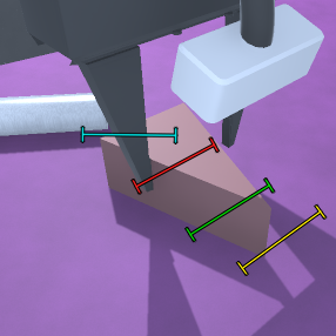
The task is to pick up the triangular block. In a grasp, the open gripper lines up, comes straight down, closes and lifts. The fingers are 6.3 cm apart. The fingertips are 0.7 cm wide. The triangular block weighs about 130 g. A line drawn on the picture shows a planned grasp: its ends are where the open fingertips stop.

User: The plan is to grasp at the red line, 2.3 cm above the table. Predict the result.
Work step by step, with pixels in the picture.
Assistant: Open fingertips: (136, 186) and (214, 144)
Way in: clear.
The fingers overlap it by 1.5 cm from their tips.
Width at the pads: 4.6 cm
Once gripped, the pads press on it about 15° from head-on.
Weight: about 130 g
Center of mass: (182, 170), 0.3 cm horizontally from the middle of where it's gripped
The pads can hold that.
Answer: It's held firmly, and lifts cleanly.
